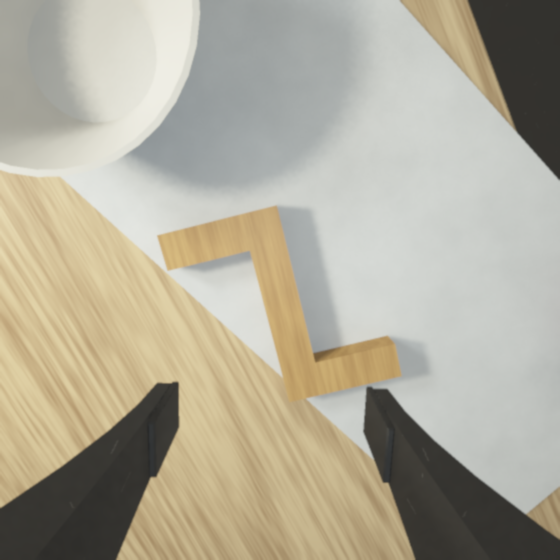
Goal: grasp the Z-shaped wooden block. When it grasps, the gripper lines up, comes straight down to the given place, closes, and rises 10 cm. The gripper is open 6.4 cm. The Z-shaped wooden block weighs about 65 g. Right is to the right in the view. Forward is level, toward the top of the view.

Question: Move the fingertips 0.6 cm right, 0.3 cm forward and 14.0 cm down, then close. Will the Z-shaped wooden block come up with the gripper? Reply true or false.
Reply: true

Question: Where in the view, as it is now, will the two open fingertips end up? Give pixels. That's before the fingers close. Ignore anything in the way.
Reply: (236, 302) and (329, 305)

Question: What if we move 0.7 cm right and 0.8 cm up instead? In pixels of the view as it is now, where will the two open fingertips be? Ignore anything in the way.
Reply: (193, 416) and (389, 421)

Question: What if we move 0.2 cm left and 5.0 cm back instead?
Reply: (178, 531) and (352, 535)

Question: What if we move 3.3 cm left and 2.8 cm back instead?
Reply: (91, 477) and (270, 482)
